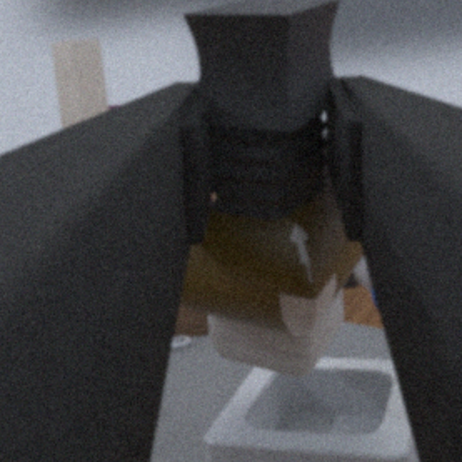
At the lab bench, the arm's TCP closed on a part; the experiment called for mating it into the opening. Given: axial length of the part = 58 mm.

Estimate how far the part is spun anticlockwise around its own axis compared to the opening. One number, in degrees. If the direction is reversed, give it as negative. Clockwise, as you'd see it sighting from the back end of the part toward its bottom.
-7
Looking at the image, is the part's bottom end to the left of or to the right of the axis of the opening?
left
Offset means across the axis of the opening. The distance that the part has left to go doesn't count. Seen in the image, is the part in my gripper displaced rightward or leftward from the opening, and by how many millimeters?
Leftward, 6.0 mm
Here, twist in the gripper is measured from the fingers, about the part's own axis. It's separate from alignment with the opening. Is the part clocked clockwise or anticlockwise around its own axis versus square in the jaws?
clockwise
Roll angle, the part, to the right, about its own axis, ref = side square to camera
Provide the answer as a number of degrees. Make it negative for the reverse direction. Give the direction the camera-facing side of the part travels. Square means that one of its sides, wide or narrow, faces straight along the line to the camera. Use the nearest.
-24
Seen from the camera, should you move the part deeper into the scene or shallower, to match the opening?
Shallower
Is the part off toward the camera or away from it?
away
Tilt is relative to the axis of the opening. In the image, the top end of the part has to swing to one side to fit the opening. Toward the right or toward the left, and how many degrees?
Toward the left, 5°
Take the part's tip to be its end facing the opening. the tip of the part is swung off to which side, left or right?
left
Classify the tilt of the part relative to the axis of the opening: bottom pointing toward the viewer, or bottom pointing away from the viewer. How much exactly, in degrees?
10° away
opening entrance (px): (321, 397)
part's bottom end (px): (278, 341)
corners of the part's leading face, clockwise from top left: (254, 308), (339, 327), (307, 380), (213, 355)
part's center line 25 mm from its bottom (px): (273, 203)
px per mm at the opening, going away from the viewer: 2.9
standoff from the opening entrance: 8.9 mm
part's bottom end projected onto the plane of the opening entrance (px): (285, 392)
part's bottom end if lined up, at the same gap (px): (314, 344)
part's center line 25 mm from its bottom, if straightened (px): (259, 197)
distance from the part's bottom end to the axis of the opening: 6.8 mm
